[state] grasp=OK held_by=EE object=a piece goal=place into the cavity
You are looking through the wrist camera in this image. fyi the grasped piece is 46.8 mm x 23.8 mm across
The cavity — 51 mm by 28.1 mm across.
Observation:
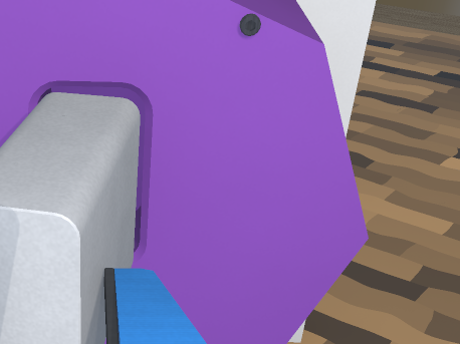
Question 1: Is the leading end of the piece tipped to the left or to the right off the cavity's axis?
right
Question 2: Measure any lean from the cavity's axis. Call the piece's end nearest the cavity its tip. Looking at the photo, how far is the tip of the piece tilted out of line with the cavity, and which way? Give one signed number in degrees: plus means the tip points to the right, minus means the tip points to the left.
8°
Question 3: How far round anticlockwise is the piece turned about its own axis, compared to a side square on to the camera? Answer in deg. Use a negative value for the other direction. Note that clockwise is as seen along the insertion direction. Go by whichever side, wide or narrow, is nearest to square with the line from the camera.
25
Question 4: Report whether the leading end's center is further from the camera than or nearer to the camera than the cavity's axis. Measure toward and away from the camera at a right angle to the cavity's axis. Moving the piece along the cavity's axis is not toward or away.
nearer
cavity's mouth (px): [90, 181]
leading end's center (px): [89, 187]
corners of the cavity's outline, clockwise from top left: [34, 87], [146, 90], [138, 262], [43, 258]
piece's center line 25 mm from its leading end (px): [62, 237]
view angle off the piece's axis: 29°
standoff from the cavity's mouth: 16.6 mm
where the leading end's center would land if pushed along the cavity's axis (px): [94, 159]
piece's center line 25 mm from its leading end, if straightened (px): [78, 239]
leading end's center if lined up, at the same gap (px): [84, 211]
